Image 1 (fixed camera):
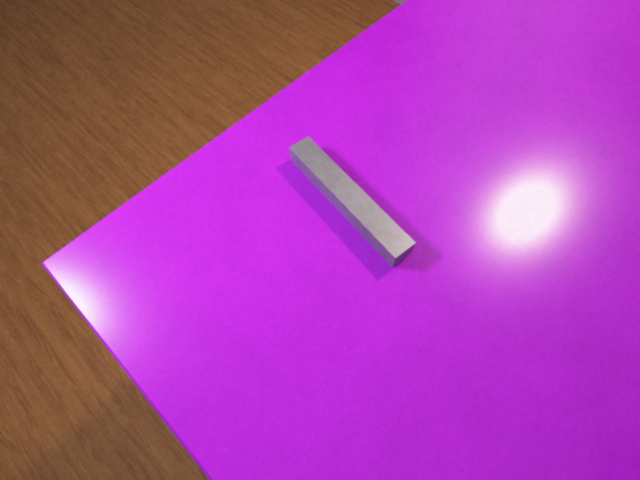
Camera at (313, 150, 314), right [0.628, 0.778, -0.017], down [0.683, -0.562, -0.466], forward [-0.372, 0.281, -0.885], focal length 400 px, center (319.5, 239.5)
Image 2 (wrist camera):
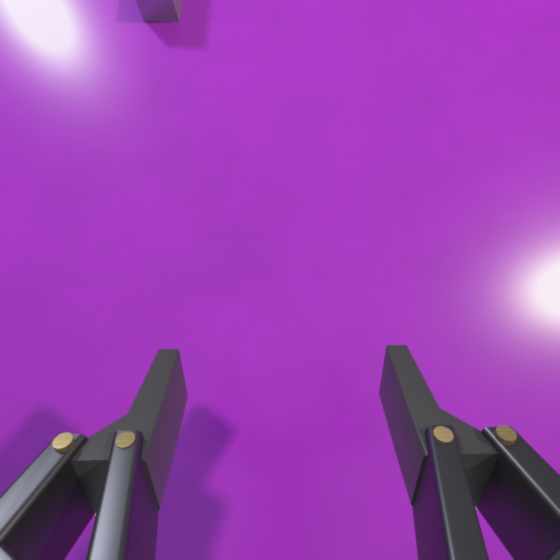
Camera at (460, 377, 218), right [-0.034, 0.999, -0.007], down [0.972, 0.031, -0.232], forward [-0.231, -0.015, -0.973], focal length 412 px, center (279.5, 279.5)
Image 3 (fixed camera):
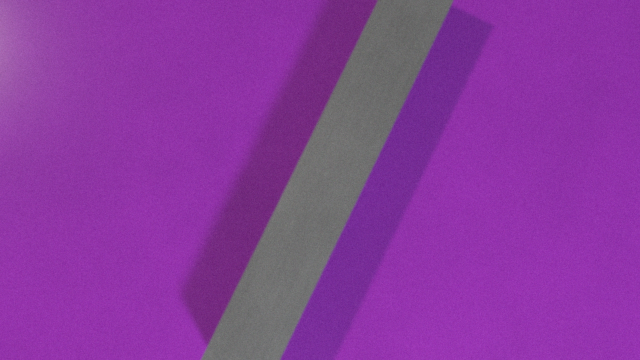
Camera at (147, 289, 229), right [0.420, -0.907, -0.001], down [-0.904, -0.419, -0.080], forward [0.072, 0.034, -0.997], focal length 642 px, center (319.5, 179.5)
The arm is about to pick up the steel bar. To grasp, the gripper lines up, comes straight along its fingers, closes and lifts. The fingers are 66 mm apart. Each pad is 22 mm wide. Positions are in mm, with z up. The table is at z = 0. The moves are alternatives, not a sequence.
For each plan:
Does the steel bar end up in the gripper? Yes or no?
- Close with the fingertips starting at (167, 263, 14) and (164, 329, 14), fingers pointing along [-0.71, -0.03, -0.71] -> Yes
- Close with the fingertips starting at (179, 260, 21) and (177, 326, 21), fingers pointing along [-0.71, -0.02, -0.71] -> Yes
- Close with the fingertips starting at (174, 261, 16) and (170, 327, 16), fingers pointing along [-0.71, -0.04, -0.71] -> Yes
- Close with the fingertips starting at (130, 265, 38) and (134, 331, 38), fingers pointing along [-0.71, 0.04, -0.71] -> No
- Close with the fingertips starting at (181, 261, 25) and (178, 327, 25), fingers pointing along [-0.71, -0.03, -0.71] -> Yes
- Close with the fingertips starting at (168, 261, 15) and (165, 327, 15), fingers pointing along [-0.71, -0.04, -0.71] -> Yes
